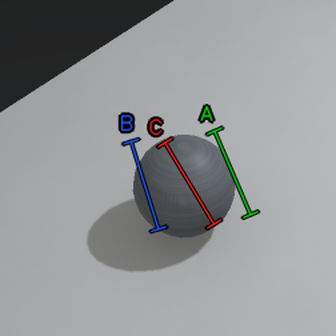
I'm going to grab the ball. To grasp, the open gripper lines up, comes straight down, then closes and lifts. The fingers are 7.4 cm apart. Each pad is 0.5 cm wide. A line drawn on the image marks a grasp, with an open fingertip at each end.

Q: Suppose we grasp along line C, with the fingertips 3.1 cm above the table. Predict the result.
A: It's held firmly, and lifts cleanly.
